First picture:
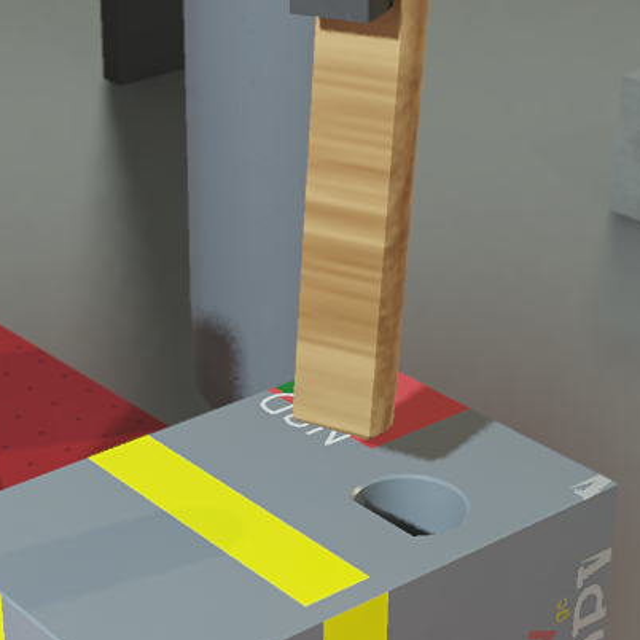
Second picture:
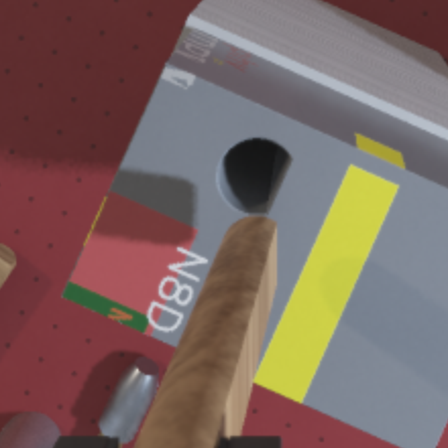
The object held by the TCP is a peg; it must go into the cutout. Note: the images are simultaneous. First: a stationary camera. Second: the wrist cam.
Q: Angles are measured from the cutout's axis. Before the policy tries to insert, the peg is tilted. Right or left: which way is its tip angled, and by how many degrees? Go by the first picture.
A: Left, 3 degrees
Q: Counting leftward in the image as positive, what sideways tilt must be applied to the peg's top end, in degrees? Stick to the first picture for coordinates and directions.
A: 3°
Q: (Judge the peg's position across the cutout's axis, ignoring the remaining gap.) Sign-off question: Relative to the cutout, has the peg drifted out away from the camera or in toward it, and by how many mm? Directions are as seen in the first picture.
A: Out away from the camera, 3 mm
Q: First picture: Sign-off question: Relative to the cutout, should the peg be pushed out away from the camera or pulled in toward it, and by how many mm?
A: In toward the camera, 3 mm
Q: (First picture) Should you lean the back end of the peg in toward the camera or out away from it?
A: toward
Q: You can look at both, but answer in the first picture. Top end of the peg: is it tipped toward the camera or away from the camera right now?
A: away
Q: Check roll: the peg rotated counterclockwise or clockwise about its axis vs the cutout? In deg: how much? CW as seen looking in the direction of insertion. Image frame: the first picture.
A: Counterclockwise, 24°
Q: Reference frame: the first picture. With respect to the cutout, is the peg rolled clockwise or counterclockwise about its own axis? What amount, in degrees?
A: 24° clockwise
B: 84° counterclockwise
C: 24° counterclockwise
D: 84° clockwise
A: C
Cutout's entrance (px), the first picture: (409, 504)
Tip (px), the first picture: (342, 422)
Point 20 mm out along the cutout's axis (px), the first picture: (414, 366)
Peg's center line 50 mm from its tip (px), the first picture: (369, 39)
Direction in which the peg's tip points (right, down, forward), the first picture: [-0.01, 0.91, 0.42]
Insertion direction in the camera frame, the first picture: [0.04, 0.89, 0.46]
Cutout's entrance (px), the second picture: (256, 177)
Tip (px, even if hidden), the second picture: (257, 249)
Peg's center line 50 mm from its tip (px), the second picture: (196, 440)
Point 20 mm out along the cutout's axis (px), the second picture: (247, 222)
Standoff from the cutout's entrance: 10 mm
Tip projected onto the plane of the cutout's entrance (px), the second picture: (261, 224)
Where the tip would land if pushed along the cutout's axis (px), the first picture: (340, 490)
